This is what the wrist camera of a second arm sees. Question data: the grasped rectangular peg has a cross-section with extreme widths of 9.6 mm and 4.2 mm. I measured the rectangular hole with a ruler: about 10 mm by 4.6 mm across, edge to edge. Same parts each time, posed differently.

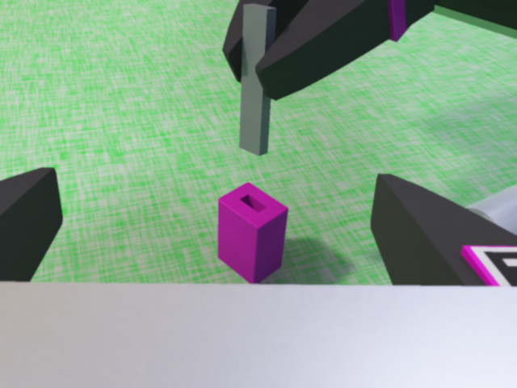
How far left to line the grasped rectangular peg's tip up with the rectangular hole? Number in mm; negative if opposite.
-1.2

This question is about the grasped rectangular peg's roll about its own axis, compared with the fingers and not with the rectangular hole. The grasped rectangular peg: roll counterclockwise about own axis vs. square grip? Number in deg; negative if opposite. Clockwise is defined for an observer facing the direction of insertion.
0

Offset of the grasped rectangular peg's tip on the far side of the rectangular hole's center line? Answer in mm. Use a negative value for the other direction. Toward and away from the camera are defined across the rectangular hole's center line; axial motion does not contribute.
1.2

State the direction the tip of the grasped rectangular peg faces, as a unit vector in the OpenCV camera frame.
[-0.05, 0.88, 0.47]

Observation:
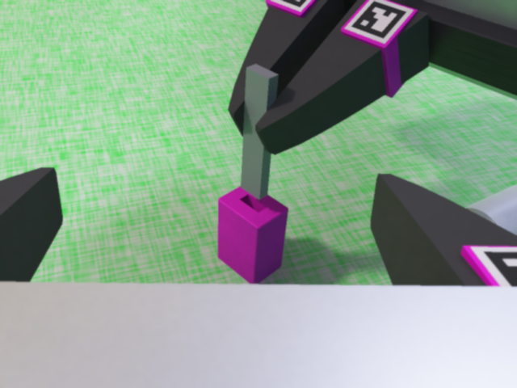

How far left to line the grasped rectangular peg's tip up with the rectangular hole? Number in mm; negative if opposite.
0.0

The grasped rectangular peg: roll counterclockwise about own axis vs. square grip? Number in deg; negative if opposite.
0

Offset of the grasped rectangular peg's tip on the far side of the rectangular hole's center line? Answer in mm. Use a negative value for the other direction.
0.0

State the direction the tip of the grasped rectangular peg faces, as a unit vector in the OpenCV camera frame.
[-0.06, 0.78, 0.62]

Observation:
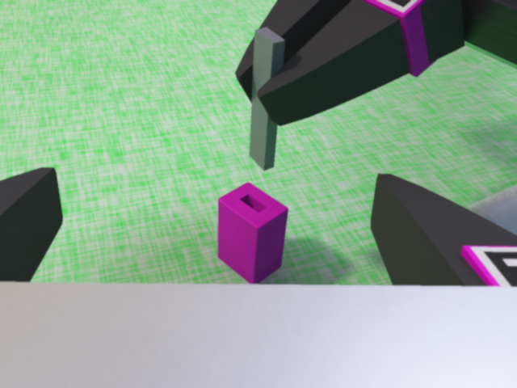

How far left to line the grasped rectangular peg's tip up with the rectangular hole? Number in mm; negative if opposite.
1.9

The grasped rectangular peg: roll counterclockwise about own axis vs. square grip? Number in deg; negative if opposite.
0

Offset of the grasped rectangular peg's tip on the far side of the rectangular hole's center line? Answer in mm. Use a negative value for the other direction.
2.3

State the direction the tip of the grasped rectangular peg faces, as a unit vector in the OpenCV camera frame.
[-0.05, 0.74, 0.67]

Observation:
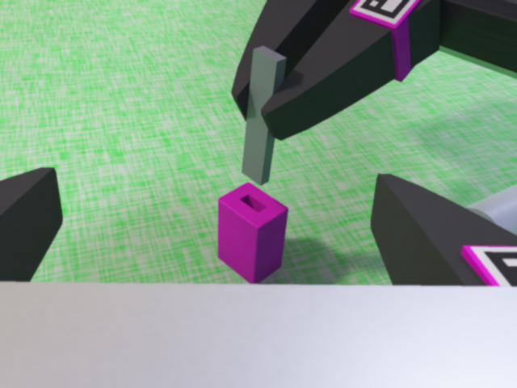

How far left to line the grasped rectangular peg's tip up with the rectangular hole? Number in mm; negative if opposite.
0.0

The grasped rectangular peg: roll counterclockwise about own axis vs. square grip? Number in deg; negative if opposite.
0

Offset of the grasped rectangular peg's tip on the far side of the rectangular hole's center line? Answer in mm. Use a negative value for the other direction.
0.1

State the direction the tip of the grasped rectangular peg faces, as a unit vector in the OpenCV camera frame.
[-0.10, 0.76, 0.65]

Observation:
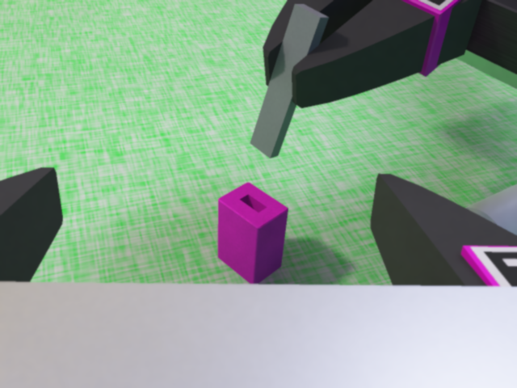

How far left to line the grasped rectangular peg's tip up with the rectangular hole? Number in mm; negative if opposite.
2.4

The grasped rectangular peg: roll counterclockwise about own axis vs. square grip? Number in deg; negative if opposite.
0

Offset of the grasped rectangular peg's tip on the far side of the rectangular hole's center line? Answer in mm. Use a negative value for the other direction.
-2.9

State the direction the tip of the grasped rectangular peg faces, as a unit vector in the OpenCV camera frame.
[-0.28, 0.79, 0.54]

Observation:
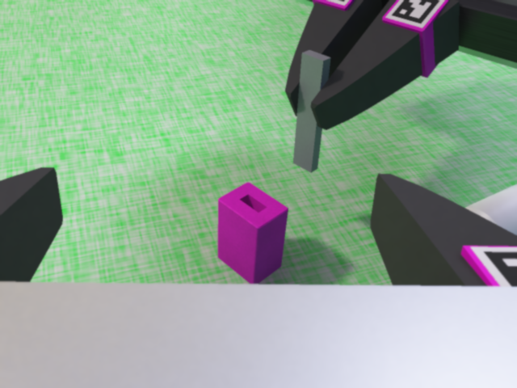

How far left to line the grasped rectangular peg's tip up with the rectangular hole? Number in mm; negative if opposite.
18.5

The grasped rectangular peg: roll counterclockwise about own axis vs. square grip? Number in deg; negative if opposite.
0

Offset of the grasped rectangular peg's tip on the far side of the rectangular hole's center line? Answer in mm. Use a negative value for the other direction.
26.1

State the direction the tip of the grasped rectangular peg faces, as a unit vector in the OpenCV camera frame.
[-0.03, 0.80, 0.60]
